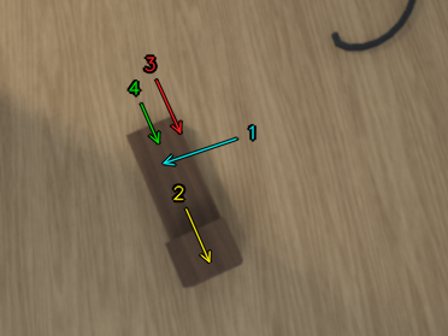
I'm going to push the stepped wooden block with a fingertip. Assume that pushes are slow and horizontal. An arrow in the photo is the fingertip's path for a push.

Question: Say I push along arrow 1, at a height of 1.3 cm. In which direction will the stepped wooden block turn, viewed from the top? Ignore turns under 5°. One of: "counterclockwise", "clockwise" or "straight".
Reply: counterclockwise
